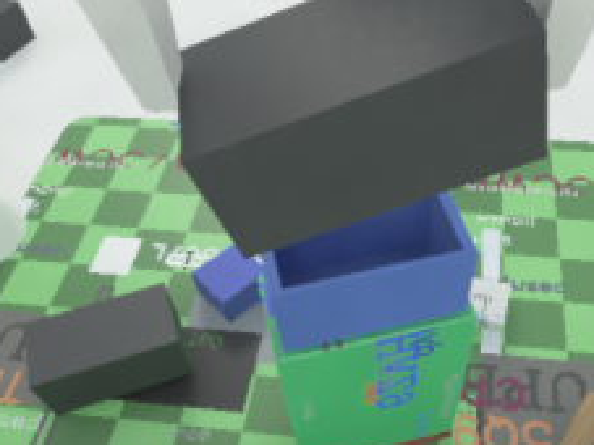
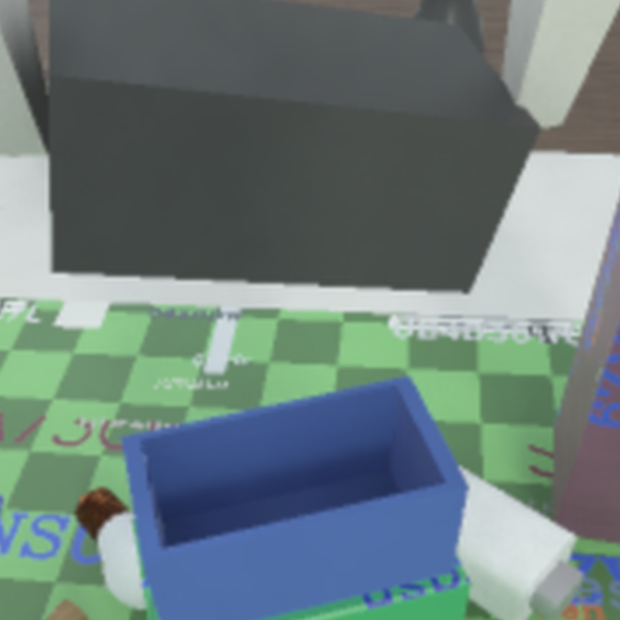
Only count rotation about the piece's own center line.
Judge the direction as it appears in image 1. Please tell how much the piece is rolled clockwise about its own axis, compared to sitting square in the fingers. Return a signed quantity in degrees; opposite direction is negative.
-9
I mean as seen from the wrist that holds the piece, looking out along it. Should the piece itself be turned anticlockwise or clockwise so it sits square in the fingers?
clockwise
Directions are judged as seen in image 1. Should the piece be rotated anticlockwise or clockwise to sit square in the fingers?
clockwise
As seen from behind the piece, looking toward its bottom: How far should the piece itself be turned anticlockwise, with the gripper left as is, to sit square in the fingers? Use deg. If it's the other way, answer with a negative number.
-9
